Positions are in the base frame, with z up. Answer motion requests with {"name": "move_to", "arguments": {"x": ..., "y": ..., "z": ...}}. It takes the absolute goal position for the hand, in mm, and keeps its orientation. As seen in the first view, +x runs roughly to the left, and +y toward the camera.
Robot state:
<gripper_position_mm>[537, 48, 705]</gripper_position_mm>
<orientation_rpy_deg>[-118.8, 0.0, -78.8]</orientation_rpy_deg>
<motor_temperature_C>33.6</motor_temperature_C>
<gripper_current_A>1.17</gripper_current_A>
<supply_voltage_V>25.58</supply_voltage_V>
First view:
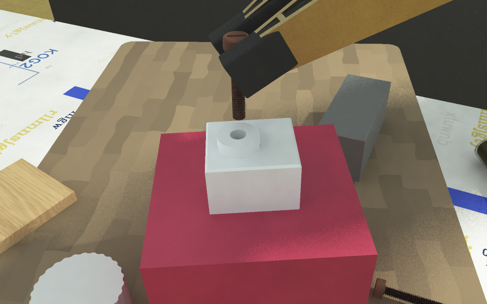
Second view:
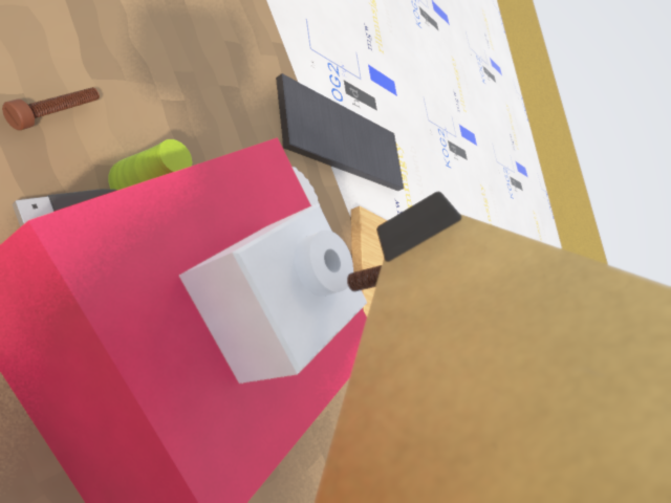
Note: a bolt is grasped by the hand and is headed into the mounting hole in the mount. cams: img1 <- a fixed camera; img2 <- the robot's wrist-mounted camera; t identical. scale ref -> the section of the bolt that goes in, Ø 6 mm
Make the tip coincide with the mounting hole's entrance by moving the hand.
{"name": "move_to", "arguments": {"x": 538, "y": 56, "z": 701}}
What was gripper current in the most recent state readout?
1.17 A
